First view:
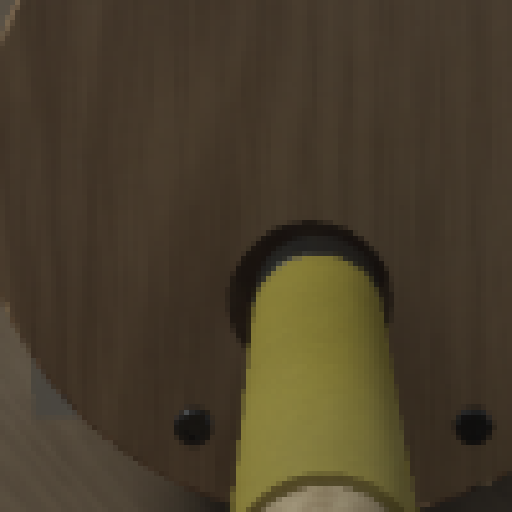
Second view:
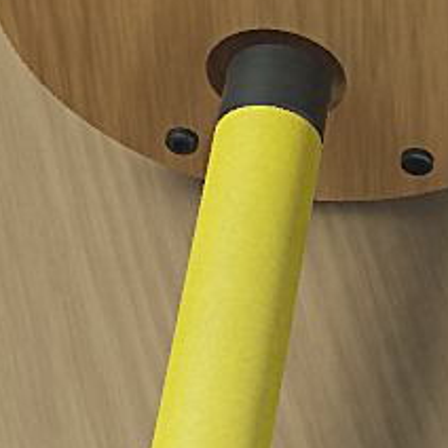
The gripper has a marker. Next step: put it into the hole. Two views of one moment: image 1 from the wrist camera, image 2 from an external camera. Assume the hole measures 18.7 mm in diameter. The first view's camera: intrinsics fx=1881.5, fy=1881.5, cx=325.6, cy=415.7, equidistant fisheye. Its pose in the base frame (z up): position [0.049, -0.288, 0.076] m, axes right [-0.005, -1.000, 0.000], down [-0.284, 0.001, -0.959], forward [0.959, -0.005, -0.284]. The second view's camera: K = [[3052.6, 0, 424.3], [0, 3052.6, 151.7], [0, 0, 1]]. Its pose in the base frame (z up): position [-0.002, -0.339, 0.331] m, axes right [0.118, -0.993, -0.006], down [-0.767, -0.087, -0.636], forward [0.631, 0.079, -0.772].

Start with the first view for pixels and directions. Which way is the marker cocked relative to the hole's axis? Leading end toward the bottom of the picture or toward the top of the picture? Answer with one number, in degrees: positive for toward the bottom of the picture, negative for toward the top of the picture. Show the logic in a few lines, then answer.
Leading end at (317, 293)
50 mm back along its center line: (321, 426)
If it were straight, that would be at (317, 421)
The difference has a component of 4.5 px toward the bottom of the picture
At about 11.06 px/mm, that's 4.5 / 11.06 = 0.4 mm
Its rear end leans asin(0.4 / 50) = 0° that way
=> 0

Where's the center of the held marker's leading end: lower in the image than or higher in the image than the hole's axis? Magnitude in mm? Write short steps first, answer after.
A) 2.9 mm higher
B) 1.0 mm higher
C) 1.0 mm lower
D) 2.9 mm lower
Leading end at (317, 293), hole at (310, 302)
Gap along the axis ≈ 0.2 mm
Pushed straight in, it lands at (317, 293)
Its miss has a component of 8.8 px toward the top of the picture
Scale that way ≈ 8.67 px/mm
Offset = 8.8 / 8.67 = 1.0 mm
=> B

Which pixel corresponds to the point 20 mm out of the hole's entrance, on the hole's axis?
(310, 346)

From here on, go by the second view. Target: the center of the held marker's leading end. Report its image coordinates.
(281, 73)

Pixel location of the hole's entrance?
(276, 76)

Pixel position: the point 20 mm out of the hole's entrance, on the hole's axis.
(252, 194)

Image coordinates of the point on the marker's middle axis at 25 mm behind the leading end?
(253, 223)

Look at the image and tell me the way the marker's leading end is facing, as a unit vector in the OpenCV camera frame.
[0.11, -0.77, 0.62]

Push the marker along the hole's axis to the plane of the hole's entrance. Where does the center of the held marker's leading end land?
(281, 71)
